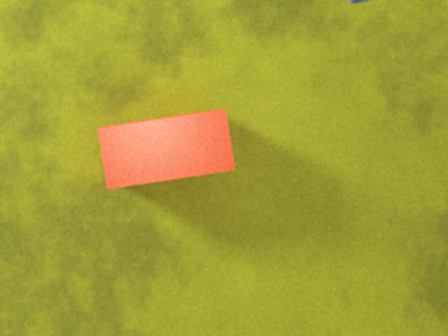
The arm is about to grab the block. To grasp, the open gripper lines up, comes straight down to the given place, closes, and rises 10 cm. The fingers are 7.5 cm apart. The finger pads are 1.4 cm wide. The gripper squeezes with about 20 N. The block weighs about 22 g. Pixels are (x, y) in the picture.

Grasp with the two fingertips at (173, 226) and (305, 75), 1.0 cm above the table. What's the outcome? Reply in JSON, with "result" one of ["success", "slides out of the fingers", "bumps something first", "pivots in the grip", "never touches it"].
{"result": "slides out of the fingers"}
